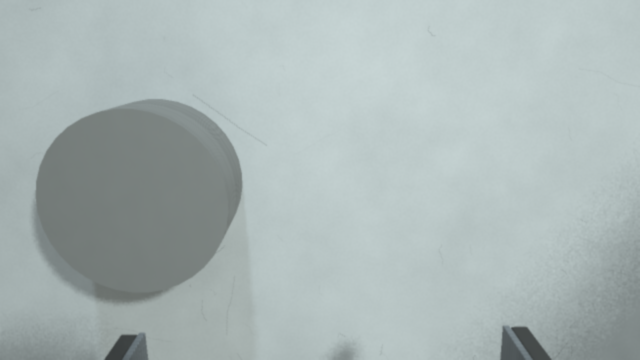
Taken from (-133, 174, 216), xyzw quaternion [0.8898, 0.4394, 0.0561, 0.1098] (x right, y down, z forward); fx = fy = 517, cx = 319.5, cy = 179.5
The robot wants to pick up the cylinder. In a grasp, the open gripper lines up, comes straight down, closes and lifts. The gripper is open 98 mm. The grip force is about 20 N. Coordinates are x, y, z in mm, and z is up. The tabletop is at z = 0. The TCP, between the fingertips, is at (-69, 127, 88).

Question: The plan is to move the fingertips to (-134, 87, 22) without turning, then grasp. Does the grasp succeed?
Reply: Yes

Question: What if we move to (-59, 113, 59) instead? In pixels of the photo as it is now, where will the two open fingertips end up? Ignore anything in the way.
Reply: (163, 346) and (453, 340)

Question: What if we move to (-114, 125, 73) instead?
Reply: (53, 214) and (394, 207)

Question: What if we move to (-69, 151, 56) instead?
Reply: (232, 256) and (528, 250)

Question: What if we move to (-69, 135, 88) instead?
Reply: (169, 333) and (525, 326)
